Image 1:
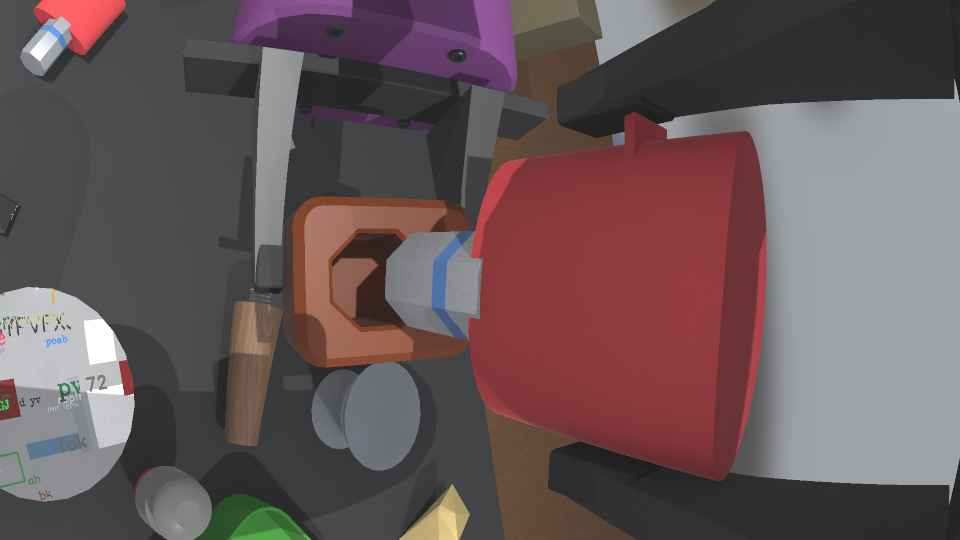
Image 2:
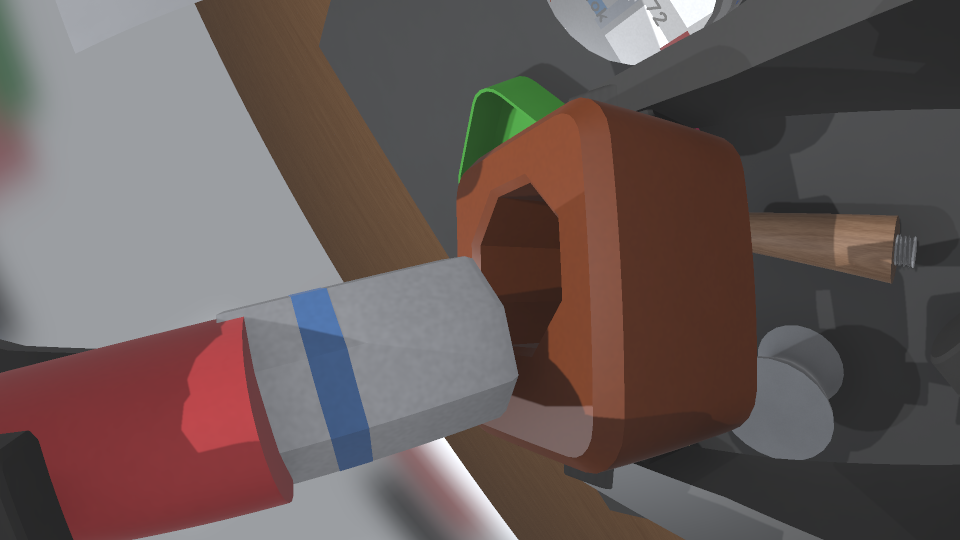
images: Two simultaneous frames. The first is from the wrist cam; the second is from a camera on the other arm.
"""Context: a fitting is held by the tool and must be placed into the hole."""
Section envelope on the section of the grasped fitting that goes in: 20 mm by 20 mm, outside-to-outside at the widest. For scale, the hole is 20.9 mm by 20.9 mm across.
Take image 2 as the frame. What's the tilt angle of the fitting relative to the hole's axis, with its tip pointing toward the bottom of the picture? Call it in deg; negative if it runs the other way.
-13
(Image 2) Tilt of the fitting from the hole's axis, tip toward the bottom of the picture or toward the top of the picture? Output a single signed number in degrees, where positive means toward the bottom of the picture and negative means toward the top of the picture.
-13
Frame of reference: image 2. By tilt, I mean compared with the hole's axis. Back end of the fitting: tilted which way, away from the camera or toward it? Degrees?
Away from the camera, 3°
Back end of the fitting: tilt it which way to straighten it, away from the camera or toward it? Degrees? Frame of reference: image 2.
Toward the camera, 3°
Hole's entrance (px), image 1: (379, 279)
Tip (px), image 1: (422, 279)
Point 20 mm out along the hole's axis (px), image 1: (410, 279)
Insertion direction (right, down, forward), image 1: [-0.48, 0.02, 0.88]
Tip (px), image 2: (477, 333)
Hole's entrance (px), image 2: (509, 267)
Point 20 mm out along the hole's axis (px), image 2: (358, 264)
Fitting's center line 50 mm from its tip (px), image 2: (89, 435)
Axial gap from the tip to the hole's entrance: 4.9 mm
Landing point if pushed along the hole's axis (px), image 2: (510, 332)
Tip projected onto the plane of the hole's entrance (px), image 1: (414, 279)
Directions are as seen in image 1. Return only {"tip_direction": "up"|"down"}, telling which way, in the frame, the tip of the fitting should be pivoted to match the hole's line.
{"tip_direction": "down"}
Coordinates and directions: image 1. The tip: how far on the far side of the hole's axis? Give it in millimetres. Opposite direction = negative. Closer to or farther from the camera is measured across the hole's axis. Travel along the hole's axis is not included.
8.5
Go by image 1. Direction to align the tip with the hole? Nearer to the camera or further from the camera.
Nearer
